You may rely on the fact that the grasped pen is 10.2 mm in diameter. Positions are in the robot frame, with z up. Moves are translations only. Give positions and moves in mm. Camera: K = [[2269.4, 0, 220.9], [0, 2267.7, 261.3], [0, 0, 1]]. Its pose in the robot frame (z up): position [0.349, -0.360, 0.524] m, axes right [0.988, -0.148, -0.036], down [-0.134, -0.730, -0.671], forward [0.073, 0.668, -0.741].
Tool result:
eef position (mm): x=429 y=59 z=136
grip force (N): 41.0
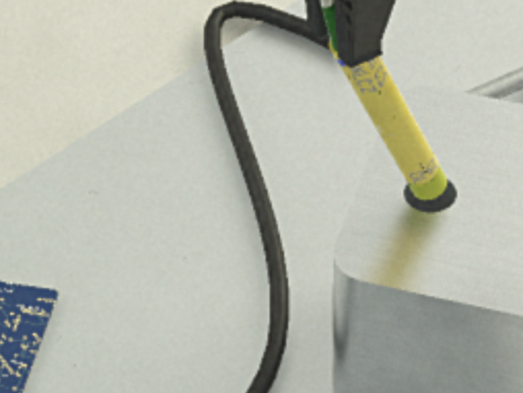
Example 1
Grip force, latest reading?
41.0 N
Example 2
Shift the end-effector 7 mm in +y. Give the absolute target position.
x=429 y=66 z=136
